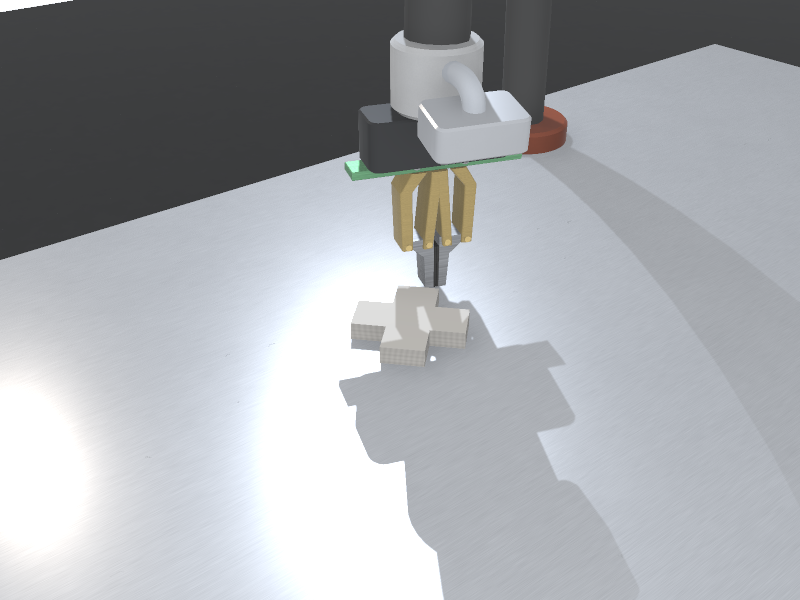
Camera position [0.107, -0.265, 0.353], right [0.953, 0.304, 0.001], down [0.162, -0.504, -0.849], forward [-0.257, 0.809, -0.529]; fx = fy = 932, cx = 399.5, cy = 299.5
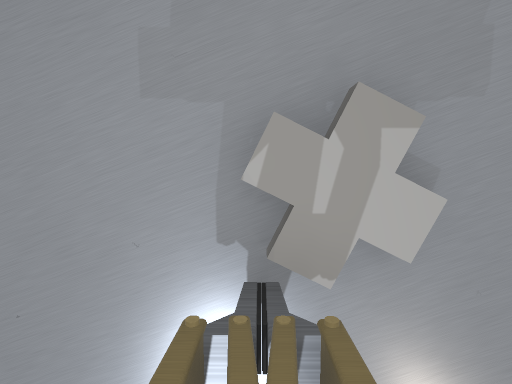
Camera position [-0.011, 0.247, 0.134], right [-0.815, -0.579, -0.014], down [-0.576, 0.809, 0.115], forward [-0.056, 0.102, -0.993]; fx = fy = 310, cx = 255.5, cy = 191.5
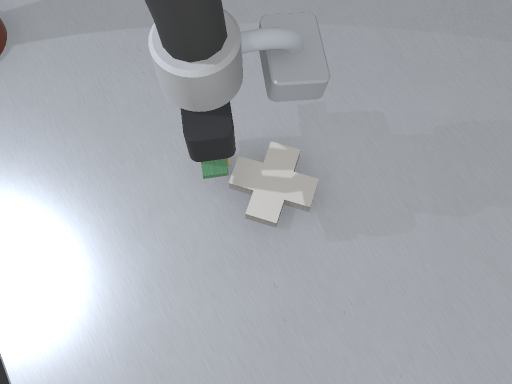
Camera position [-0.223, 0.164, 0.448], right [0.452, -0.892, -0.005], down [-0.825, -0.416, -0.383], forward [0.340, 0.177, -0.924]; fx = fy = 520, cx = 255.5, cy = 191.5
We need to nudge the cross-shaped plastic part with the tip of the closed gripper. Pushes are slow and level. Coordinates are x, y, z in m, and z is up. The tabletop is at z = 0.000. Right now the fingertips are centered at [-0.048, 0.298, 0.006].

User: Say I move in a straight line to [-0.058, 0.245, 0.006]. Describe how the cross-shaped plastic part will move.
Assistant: It slides, and turns counterclockwise by about 30° (seen from above).

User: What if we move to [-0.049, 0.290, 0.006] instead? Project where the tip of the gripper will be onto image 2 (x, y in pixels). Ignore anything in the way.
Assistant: [275, 288]
